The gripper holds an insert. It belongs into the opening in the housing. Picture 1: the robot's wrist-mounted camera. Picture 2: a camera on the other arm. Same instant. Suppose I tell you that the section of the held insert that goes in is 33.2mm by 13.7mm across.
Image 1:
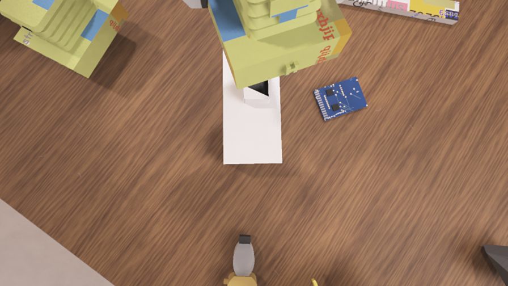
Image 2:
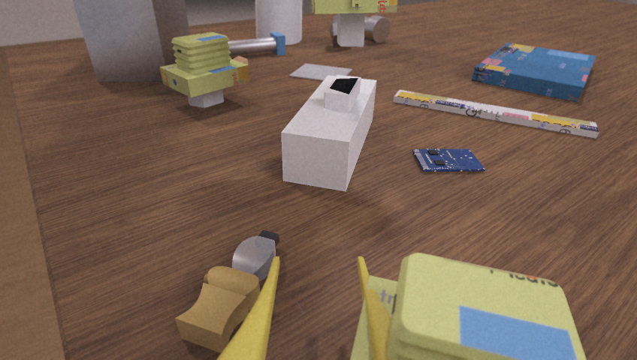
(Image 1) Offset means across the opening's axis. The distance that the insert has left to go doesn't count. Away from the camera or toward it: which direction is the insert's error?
Away from the camera.
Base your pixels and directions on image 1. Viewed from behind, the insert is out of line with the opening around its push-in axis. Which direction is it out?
Counterclockwise
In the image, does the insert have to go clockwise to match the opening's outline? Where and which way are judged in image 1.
Yes.
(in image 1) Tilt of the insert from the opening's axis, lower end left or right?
Right
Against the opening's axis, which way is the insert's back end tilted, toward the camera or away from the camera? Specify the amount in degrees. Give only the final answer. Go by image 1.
6.2 deg away
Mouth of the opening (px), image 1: (256, 70)
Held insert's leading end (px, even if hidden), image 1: (263, 46)
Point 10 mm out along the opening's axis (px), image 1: (258, 63)
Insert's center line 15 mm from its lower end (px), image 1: (264, 24)
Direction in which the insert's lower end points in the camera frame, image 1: [0.02, 0.22, 0.98]
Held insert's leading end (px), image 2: (349, 44)
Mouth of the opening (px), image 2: (343, 84)
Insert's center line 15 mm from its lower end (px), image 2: (349, 19)
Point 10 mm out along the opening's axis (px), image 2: (344, 69)
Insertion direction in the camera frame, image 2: [-0.02, 0.84, 0.55]
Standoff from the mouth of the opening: 26 mm
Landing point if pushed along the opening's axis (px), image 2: (346, 83)
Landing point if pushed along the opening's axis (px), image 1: (259, 67)
